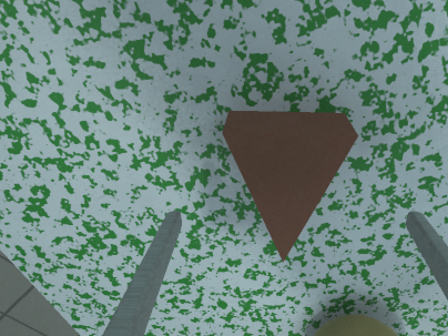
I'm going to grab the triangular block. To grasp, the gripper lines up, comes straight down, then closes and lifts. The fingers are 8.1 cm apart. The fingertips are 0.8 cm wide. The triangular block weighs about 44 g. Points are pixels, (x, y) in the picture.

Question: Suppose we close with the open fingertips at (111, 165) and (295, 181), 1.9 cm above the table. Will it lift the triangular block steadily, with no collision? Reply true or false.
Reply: false
